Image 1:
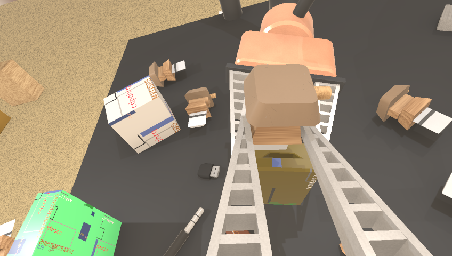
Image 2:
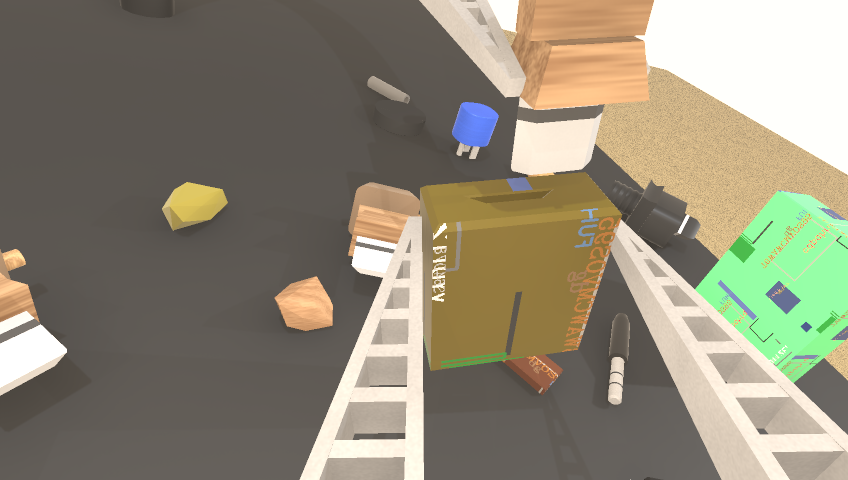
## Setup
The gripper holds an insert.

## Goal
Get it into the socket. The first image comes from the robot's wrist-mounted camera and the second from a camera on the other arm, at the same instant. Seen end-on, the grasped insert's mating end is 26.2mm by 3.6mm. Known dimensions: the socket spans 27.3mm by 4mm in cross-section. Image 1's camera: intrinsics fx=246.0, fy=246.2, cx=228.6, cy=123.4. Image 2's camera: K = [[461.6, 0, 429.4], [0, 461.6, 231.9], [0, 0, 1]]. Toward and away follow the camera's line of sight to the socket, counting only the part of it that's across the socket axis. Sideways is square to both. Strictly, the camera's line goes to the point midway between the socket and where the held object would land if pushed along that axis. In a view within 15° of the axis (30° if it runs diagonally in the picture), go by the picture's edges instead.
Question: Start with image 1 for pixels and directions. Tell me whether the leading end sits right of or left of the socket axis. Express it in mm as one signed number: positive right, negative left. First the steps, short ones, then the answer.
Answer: Leading end at (267, 147), socket at (281, 155)
Gap along the axis ≈ 8.6 mm
Pushed straight in, it lands at (265, 154)
Its miss has a component of 15.7 px left
Scale that way ≈ 1.4 px/mm
Offset = 15.7 / 1.4 = 11.2 mm
So: -11.2
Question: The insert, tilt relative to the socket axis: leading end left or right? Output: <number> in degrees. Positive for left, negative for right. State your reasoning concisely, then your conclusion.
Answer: Leading end at (267, 147)
50 mm back along its center line: (279, 99)
If it were straight, that would be at (279, 97)
The difference has a component of 0.6 px right
At about 1.87 px/mm, that's 0.6 / 1.87 = 0.3 mm
Its tail end leans asin(0.3 / 50) = 0° that way
So: 0
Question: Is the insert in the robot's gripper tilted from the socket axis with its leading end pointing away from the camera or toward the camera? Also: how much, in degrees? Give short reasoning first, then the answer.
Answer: Leading end at (267, 147)
50 mm back along its center line: (279, 99)
If it were straight, that would be at (279, 97)
The difference has a component of 1.5 px toward the camera
At about 1.32 px/mm, that's 1.5 / 1.32 = 1.1 mm
Its tail end leans asin(1.1 / 50) = 1° that way, so its leading end points away from the camera
So: away, 1 degree
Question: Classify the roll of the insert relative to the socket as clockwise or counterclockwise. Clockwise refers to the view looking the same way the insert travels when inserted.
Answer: counterclockwise
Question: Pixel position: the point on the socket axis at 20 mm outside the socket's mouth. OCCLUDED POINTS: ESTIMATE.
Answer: (287, 139)
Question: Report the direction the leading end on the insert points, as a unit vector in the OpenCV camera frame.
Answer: [-0.01, 0.60, 0.80]
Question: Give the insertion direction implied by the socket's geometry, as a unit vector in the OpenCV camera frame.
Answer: [-0.01, 0.62, 0.79]
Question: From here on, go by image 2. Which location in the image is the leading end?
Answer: (553, 169)
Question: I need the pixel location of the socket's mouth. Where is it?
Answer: (512, 196)
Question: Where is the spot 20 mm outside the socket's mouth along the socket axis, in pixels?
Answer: (520, 136)
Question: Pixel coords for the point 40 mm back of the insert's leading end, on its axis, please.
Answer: (580, 27)
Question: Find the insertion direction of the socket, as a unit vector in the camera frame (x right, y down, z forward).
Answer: [-0.01, 0.79, 0.61]
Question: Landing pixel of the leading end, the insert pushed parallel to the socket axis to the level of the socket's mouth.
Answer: (548, 193)
